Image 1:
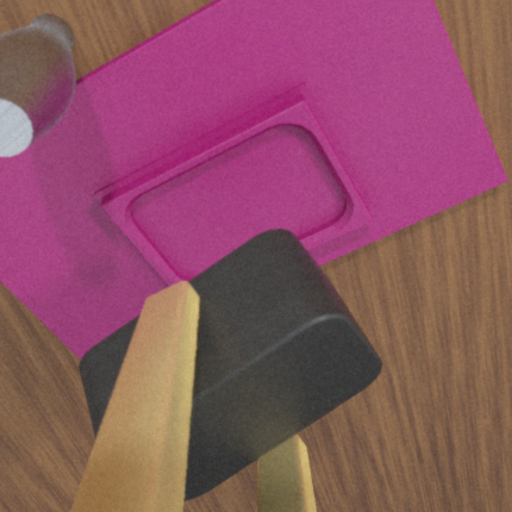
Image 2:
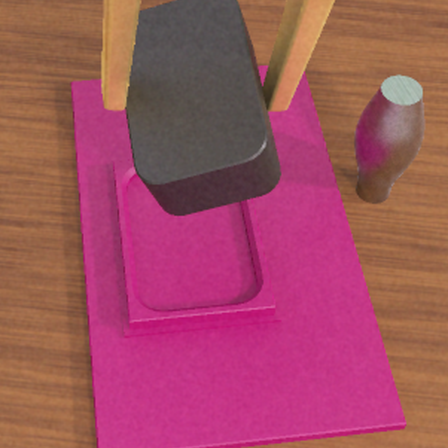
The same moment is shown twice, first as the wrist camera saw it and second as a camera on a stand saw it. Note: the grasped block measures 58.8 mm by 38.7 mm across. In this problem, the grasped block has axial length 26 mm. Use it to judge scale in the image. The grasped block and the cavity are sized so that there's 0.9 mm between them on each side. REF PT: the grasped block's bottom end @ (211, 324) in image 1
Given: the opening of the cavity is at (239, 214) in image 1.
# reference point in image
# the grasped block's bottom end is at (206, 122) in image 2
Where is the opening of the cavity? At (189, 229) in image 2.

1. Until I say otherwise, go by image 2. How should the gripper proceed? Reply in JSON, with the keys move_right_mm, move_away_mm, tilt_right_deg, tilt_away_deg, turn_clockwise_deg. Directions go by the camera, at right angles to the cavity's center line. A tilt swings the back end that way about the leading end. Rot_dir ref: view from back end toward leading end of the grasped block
{"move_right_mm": -4.4, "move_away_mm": -8.2, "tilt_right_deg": 14, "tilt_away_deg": 15, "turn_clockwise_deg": 0}
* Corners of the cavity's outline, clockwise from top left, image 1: (119, 210), (298, 118), (356, 218), (189, 295)
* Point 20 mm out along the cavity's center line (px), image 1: (243, 256)
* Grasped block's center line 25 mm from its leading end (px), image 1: (251, 415)
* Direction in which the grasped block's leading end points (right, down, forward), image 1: [-0.36, -0.60, 0.72]
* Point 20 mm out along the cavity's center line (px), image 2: (190, 194)
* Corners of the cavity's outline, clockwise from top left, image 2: (124, 168), (233, 158), (261, 297), (140, 309)
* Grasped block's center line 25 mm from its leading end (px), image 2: (187, 83)
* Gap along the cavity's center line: 46.4 mm
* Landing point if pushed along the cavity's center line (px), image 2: (202, 211)
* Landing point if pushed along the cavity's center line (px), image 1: (209, 211)
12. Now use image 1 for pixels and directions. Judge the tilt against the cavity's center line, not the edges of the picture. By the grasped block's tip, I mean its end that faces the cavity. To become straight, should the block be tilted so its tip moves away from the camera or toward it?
It should be tilted so its tip moves away from the camera.
